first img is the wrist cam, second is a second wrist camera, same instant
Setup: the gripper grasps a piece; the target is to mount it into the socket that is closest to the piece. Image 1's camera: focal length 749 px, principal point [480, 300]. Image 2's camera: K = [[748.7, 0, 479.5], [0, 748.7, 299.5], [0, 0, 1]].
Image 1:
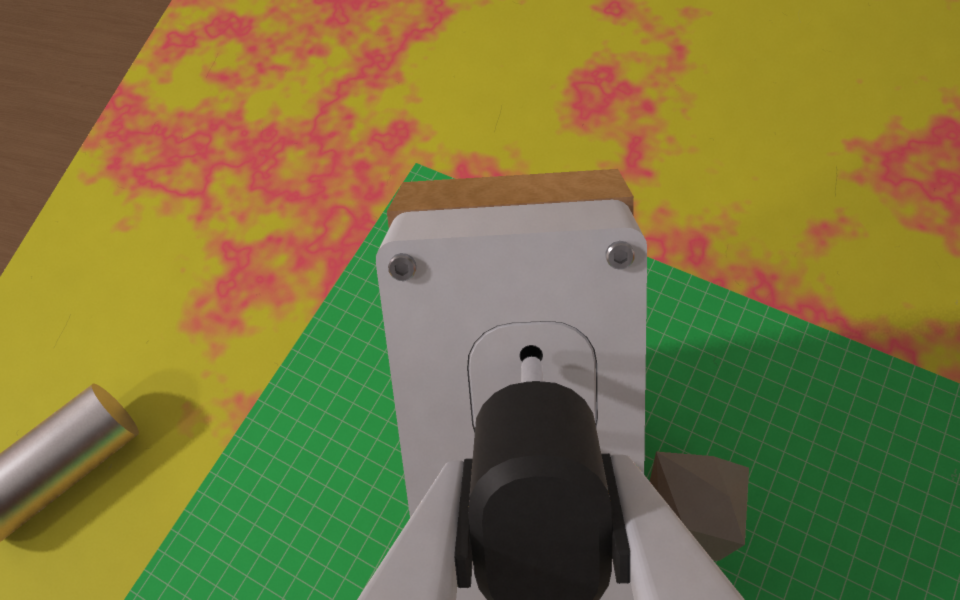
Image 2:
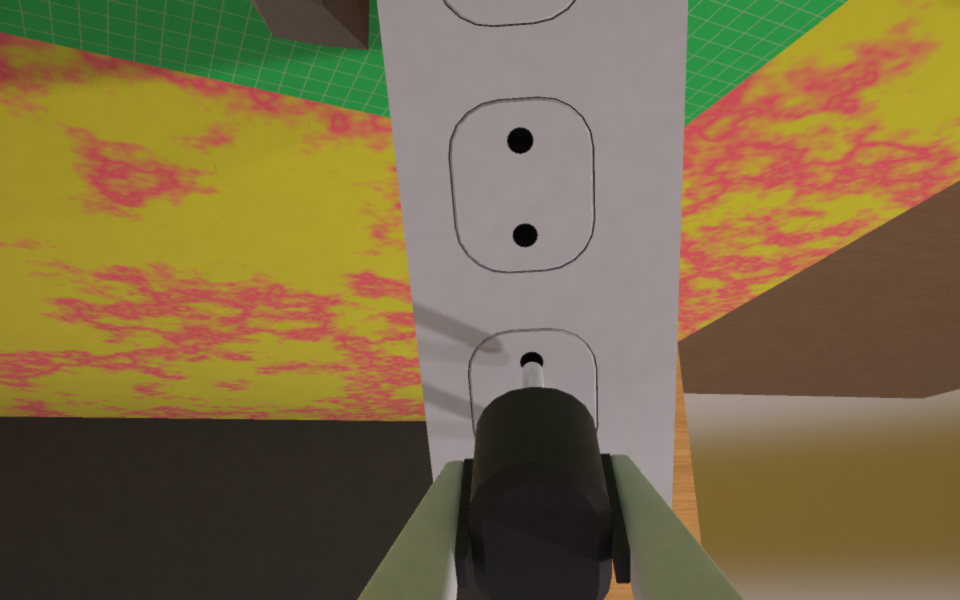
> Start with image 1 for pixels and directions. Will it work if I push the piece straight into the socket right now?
Yes. It's lined up and straight, so guide it straight in.
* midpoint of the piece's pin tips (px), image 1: [533, 404]
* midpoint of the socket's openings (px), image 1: [533, 394]
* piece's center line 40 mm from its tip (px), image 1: [540, 528]
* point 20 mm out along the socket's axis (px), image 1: [535, 445]
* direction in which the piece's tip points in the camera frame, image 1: [0.04, -0.39, 0.92]
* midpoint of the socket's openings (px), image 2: [533, 400]
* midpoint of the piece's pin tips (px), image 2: [534, 408]
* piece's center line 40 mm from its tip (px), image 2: [540, 534]
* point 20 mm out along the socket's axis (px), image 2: [536, 452]
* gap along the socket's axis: 3.9 mm
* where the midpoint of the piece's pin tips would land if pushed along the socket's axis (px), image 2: [533, 399]
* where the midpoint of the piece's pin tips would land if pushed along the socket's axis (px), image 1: [533, 394]
